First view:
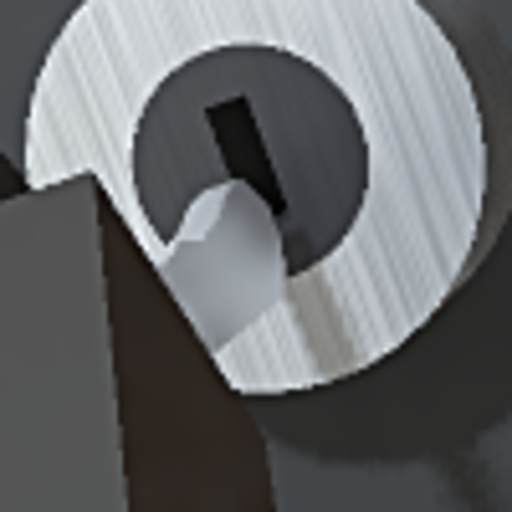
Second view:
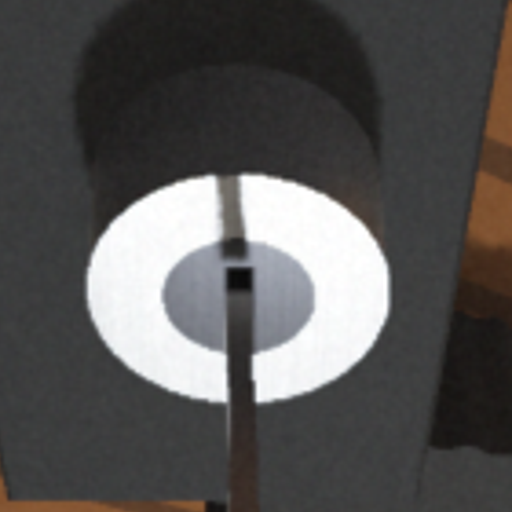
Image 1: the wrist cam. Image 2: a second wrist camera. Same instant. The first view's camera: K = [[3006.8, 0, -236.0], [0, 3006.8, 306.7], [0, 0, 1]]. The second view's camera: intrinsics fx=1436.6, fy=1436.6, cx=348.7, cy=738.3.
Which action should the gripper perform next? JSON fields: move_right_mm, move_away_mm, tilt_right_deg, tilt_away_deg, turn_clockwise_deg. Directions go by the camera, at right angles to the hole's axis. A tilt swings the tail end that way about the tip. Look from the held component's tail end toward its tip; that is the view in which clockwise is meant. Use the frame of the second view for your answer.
{"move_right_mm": 0.1, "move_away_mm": 3.2, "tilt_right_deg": 0, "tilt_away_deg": 0, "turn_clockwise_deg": -1}
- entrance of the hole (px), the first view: (248, 164)
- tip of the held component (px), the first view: (257, 231)
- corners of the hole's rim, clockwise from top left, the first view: (204, 108), (246, 93), (293, 219), (250, 234)
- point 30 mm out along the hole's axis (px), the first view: (80, 262)
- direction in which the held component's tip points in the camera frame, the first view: [0.39, -0.19, 0.90]
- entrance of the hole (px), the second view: (239, 299)
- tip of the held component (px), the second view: (238, 300)
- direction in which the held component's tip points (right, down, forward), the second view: [-0.05, -0.87, 0.48]
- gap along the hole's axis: 3.4 mm
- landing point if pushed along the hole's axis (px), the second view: (237, 268)
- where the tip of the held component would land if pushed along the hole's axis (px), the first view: (273, 221)
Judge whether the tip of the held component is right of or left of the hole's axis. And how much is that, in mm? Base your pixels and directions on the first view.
1.4 mm right
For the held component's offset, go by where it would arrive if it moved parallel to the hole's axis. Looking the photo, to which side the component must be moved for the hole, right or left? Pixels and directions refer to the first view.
Left
